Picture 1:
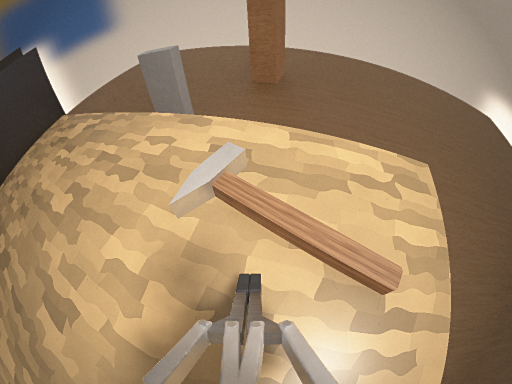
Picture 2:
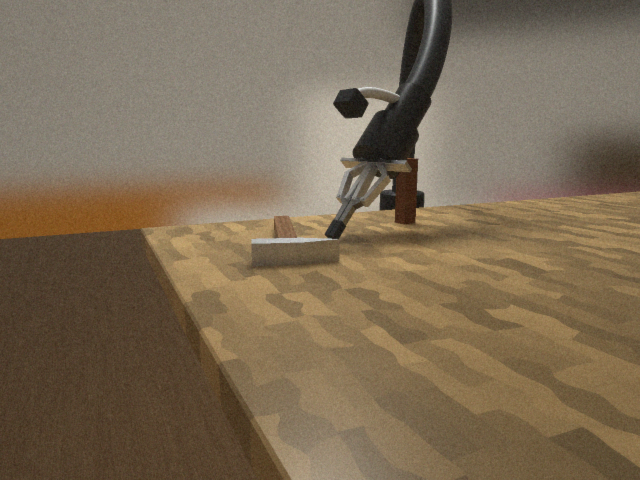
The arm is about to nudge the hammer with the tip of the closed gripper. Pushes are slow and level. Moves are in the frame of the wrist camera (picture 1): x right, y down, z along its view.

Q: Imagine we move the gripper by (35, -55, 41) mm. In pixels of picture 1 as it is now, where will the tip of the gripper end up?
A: (289, 205)

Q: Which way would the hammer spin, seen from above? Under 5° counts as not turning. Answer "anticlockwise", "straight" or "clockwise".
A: anticlockwise

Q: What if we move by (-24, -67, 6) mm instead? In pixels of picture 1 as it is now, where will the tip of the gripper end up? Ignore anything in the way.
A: (217, 191)

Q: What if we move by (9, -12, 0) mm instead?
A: (261, 265)

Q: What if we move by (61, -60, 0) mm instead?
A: (331, 201)

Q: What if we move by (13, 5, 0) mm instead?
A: (267, 285)
